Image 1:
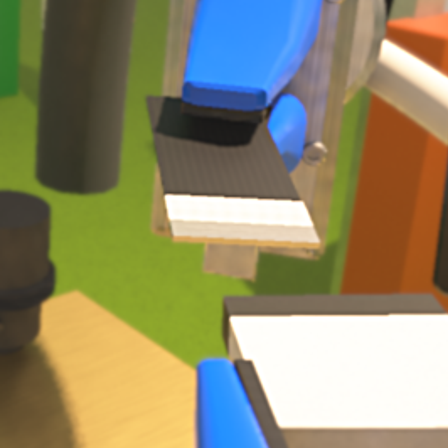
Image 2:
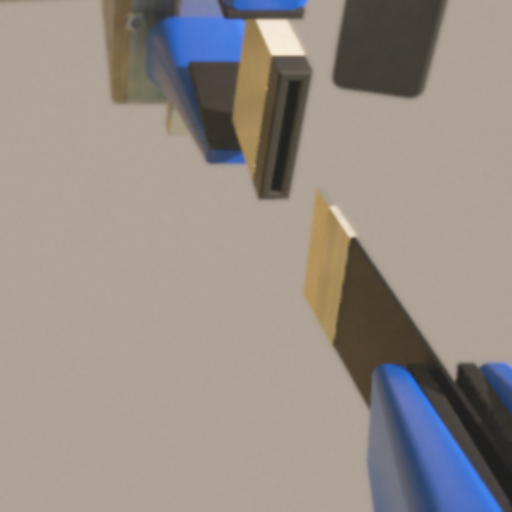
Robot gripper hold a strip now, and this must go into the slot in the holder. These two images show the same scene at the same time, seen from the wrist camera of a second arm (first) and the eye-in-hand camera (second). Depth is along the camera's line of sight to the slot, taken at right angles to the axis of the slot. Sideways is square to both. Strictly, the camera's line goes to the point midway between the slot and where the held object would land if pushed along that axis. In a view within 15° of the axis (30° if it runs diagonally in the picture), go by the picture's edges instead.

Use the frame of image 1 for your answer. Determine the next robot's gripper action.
Tilt the strip's rear end 4° left and 7° to the far side, pivoting on its tip. Roll it 4° clockwise, as seen from its rear end. Shift the strip 4.5 mm right and 3.1 mm to the far side. Then guide it straight in.
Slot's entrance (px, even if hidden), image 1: (324, 312)
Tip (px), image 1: (246, 241)
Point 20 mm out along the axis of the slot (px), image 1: (283, 236)
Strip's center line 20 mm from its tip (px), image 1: (222, 166)
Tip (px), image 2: (312, 243)
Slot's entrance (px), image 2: (284, 140)
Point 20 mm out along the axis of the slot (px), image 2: (319, 226)
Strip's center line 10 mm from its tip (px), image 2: (344, 294)
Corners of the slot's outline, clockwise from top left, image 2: (288, 82), (301, 81), (281, 193), (270, 193)
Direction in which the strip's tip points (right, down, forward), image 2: [-0.18, -0.55, 0.81]
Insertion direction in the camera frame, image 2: [-0.03, -0.57, 0.82]
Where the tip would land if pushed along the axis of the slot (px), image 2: (284, 170)
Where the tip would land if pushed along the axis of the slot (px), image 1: (275, 307)

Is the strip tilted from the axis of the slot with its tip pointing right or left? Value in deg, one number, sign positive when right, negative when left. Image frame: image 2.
-8
